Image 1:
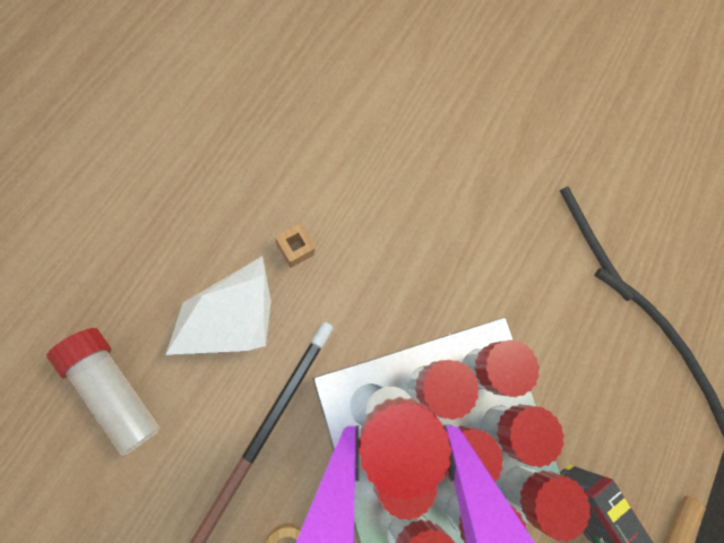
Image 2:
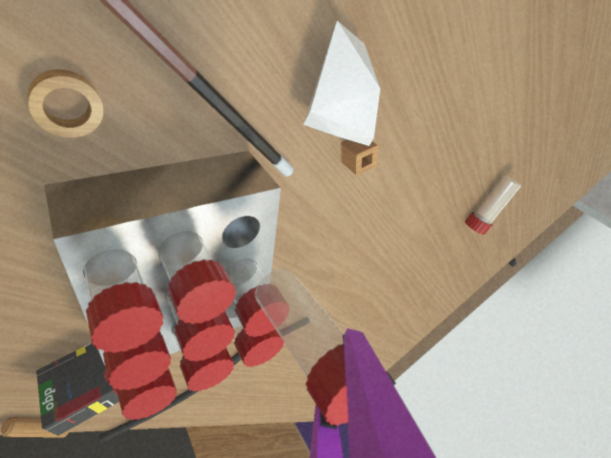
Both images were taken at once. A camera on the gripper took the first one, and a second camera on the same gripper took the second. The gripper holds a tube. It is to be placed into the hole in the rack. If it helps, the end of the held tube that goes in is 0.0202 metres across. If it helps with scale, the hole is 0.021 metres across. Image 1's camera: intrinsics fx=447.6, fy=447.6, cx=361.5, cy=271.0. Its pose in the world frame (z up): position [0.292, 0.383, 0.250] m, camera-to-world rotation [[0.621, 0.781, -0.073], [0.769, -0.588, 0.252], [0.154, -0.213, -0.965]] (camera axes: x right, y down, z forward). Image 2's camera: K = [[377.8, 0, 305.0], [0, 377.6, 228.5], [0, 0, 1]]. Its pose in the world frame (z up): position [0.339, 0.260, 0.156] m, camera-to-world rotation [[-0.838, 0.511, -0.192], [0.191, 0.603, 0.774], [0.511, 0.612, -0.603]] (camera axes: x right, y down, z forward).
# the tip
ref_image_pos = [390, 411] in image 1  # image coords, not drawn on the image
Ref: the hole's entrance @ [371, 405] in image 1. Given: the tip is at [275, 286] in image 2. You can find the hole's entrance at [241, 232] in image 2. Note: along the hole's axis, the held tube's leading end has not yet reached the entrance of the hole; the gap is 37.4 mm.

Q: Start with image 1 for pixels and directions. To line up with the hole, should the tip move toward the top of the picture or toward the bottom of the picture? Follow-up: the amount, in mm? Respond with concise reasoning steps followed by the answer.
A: Tip at [390, 411], hole at [371, 405]
Gap along the axis ≈ 37.4 mm
Pushed straight in, it lands at [374, 404]
Its miss has a component of 0.7 px toward the top of the picture
Scale that way ≈ 2.12 px/mm
Offset = 0.7 / 2.12 = 0.3 mm
=> 0.3 mm down
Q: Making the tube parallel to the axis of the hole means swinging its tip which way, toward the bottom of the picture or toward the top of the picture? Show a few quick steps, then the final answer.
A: Tip at [390, 411]
50 mm back along its center line: [401, 440]
If it were straight, that would be at [426, 426]
The difference has a component of 13.9 px toward the bottom of the picture
At about 3.49 px/mm, that's 13.9 / 3.49 = 4.0 mm
Its rear end leans asin(4.0 / 50) = 5° that way, so its tip points toward the top of the picture
=> Down
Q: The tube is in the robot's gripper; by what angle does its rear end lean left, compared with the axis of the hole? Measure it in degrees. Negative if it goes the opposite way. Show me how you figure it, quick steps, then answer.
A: Tip at [390, 411]
50 mm back along its center line: [401, 440]
If it were straight, that would be at [426, 426]
The difference has a component of 24.6 px left
At about 3.22 px/mm, that's 24.6 / 3.22 = 7.6 mm
Its rear end leans asin(7.6 / 50) = 9° that way, so its tip points right
=> 9
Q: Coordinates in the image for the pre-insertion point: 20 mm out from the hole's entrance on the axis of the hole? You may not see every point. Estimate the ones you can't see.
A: [378, 408]
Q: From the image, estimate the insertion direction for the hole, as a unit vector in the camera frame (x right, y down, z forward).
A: [-0.15, 0.21, 0.96]
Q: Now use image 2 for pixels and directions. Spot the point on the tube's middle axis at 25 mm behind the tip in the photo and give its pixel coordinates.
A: [302, 323]
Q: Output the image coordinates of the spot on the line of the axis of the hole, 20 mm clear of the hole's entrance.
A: [258, 258]
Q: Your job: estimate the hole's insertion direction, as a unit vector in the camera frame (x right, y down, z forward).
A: [-0.51, -0.61, 0.60]
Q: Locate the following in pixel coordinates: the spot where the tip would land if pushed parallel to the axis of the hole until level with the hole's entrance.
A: [241, 234]
